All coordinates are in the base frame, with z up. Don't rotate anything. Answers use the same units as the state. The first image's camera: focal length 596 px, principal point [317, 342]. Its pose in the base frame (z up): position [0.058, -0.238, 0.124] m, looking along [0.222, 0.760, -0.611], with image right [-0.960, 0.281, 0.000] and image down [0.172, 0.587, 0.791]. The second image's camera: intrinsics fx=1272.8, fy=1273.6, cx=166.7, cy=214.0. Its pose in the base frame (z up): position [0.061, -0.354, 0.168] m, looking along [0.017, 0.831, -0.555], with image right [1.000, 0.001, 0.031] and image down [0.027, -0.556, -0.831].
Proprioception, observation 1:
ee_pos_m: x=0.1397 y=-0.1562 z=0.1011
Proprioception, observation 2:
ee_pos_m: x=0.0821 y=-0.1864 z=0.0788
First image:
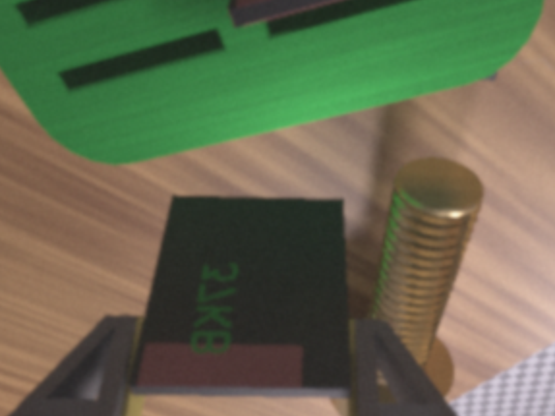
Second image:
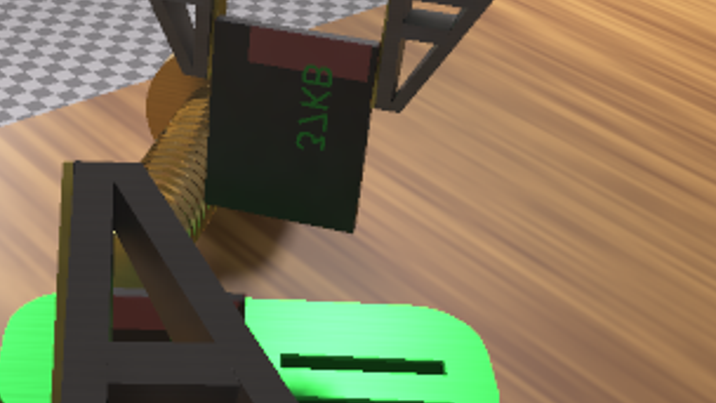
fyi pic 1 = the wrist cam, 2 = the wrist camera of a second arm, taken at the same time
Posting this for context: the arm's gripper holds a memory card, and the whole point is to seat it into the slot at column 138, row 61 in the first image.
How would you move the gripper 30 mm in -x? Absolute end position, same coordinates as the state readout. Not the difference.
x=0.0521 y=-0.1864 z=0.0788

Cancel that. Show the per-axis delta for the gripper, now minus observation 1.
x=-0.0576 y=-0.0302 z=-0.0223

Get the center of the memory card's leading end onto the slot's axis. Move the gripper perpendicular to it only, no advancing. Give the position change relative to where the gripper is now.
x=0.0131 y=-0.0163 z=0.0000
